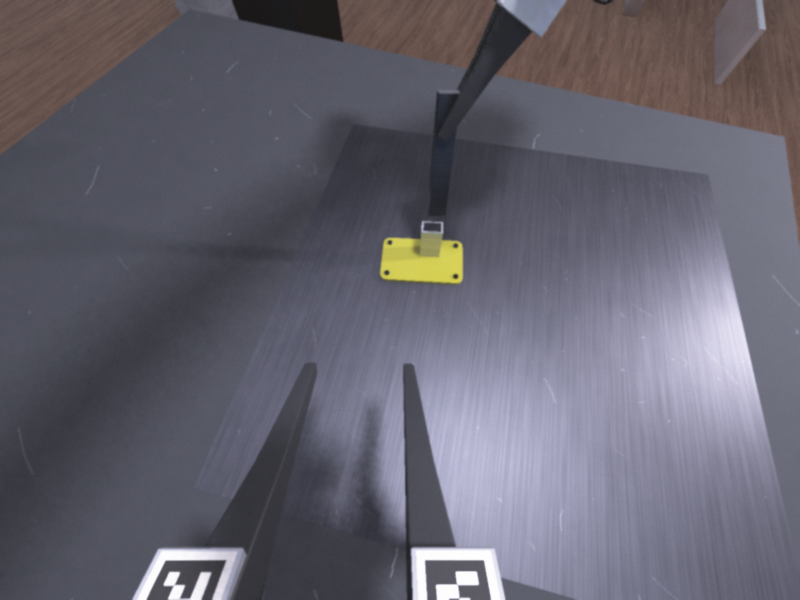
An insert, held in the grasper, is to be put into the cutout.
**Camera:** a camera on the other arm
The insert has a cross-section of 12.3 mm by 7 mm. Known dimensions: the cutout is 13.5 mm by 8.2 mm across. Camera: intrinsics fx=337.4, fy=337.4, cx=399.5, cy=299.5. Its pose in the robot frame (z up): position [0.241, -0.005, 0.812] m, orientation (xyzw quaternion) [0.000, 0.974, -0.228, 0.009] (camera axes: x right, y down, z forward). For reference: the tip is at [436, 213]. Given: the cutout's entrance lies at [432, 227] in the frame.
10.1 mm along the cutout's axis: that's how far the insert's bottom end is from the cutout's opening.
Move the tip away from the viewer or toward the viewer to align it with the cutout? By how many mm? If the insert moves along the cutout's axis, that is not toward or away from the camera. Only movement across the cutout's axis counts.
toward, 5 mm
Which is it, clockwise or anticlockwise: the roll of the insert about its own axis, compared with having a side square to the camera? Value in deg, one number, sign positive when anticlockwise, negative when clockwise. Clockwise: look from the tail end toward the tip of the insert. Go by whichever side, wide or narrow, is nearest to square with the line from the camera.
15
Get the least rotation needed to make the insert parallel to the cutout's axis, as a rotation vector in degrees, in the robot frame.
[-19, 2, 0]
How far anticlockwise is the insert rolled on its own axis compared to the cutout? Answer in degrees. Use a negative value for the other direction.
11
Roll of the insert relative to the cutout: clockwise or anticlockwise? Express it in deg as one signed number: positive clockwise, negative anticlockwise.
-11
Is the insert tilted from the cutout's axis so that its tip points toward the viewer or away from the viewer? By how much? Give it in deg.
toward, 19 degrees
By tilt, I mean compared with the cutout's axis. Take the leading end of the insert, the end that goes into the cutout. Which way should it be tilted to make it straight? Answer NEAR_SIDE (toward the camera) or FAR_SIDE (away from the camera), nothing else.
FAR_SIDE
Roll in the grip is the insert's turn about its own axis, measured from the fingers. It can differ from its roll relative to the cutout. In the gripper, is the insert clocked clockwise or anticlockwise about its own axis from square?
anticlockwise
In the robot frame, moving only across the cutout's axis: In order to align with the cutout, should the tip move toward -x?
no
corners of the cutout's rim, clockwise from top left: [423, 222], [441, 223], [441, 231], [423, 231]
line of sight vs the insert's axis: 60 degrees
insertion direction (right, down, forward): [0.02, 0.44, 0.90]
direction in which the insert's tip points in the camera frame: [-0.02, 0.71, 0.71]
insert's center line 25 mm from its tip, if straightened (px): [439, 187]
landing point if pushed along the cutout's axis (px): [435, 222]
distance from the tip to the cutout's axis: 5 mm
